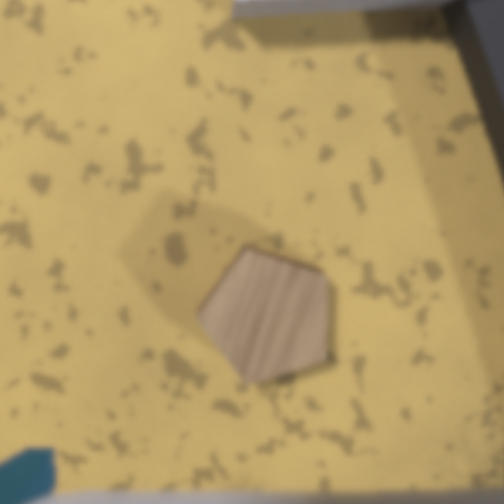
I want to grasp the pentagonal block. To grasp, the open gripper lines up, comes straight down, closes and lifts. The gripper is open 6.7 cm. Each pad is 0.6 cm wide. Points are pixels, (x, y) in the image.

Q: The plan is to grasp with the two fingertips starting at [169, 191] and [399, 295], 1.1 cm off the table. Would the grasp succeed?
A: No.
